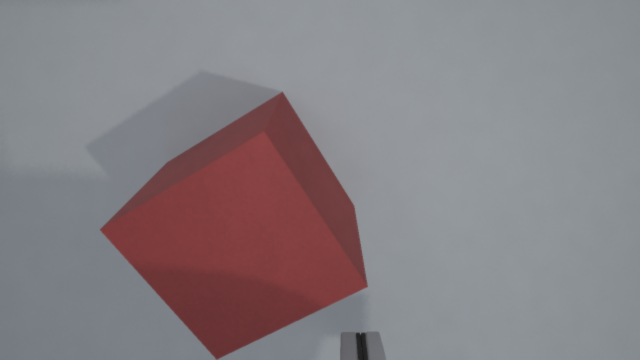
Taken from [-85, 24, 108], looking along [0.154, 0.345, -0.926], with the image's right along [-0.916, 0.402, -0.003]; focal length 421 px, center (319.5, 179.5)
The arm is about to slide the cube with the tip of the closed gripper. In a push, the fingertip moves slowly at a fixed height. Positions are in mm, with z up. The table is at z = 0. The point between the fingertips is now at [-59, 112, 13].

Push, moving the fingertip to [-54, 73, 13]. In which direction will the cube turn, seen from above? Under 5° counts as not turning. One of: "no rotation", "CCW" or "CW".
no rotation
